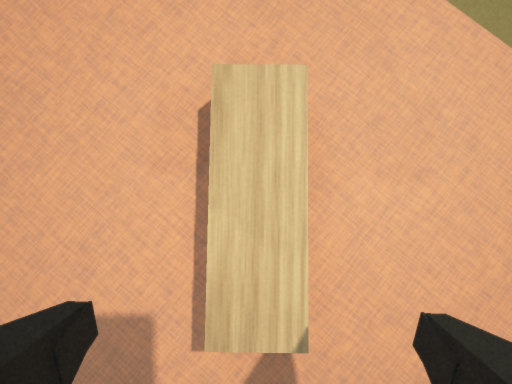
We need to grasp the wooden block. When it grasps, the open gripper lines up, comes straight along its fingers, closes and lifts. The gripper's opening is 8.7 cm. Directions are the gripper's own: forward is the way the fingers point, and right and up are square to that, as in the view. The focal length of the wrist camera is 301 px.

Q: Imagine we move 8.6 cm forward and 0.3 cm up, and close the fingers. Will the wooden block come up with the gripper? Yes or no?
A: Yes

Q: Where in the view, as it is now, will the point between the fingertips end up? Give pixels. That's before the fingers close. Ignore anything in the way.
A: [258, 198]

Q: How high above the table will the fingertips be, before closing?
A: 1.0 cm

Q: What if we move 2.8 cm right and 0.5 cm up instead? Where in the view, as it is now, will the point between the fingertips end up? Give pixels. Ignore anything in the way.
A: [362, 310]
